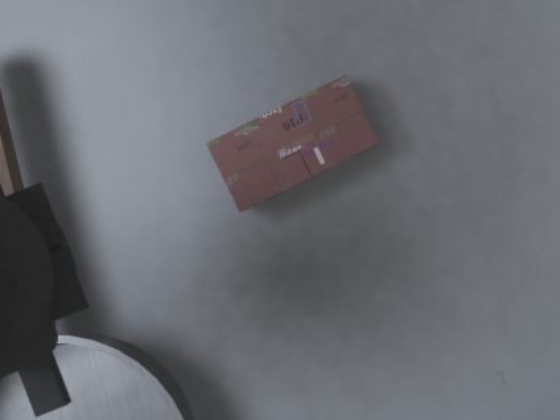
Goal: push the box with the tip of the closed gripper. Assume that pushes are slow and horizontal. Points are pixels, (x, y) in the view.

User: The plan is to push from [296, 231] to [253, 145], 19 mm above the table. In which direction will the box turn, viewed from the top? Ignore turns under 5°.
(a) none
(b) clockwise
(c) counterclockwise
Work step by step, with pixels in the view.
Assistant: In the view, it goes mostly up.
The center of mass is at [295, 143].
The push's line passes left of the center of mass.
Pushing up, left of the center of mass, turns it clockwise.
Answer: b
